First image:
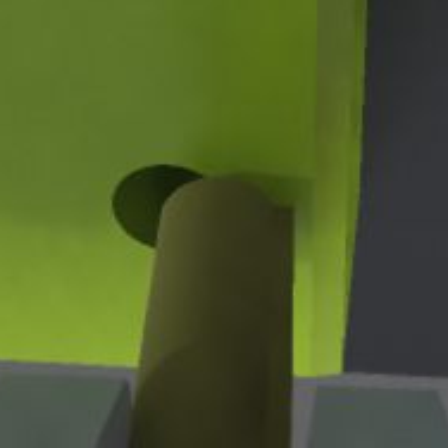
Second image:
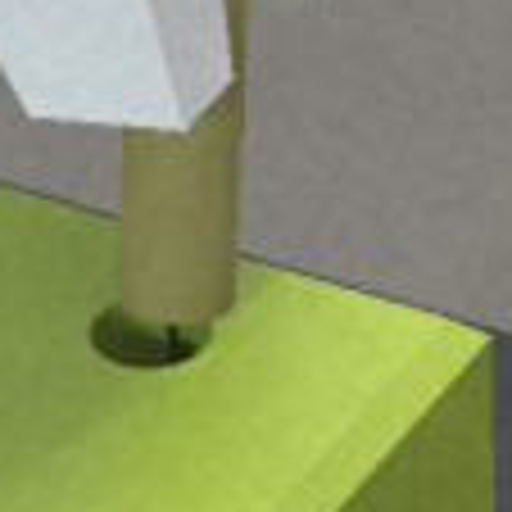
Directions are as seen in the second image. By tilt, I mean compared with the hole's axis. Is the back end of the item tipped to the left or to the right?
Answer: right
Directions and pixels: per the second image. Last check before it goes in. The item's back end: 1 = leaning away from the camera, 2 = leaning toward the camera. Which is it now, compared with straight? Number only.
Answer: 1
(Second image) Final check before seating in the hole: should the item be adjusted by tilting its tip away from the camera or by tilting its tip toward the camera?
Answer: It should be adjusted by tilting its tip 6° away from the camera.
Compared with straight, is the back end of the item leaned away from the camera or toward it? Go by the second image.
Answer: Away from the camera
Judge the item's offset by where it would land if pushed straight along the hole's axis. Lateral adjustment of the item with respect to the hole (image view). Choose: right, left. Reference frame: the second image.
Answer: Left
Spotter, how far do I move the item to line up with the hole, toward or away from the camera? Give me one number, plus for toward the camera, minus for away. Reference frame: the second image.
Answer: +2.7 mm
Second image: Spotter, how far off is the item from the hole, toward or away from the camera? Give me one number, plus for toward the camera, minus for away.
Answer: -2.7 mm
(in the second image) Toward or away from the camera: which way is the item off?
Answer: Away from the camera
